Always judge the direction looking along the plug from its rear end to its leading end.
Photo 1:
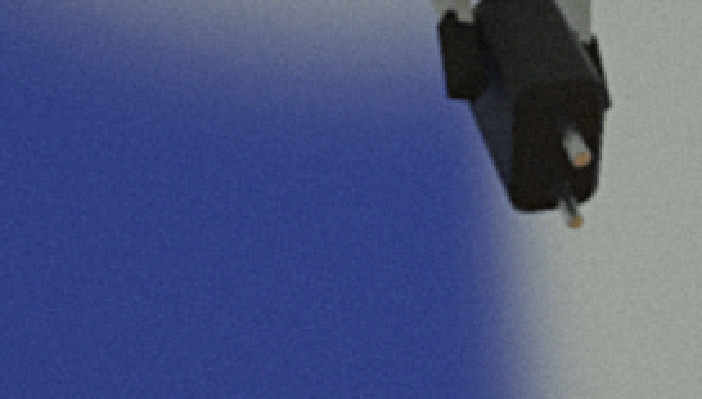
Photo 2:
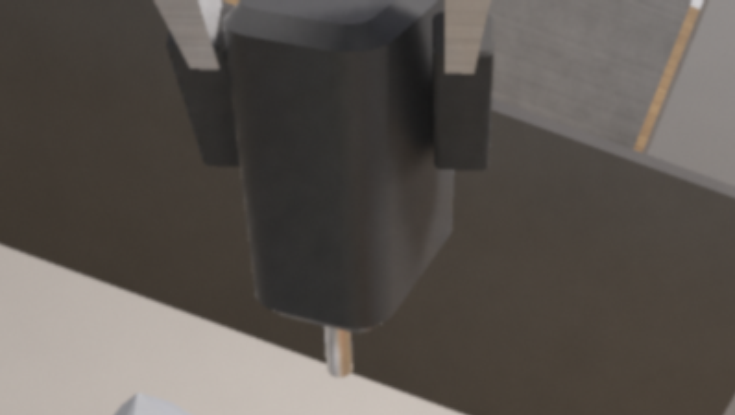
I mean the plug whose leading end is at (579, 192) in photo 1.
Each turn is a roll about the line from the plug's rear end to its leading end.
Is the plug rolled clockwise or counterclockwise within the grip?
Clockwise
